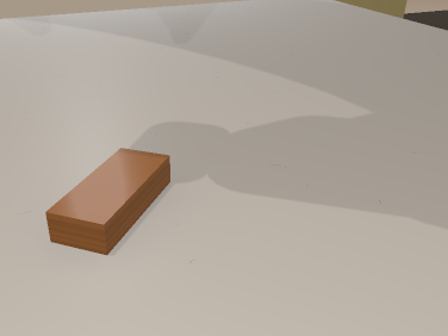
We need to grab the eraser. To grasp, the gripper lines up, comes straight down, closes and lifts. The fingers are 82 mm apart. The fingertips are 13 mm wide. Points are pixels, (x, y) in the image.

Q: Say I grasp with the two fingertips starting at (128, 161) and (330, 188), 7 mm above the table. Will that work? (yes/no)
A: no
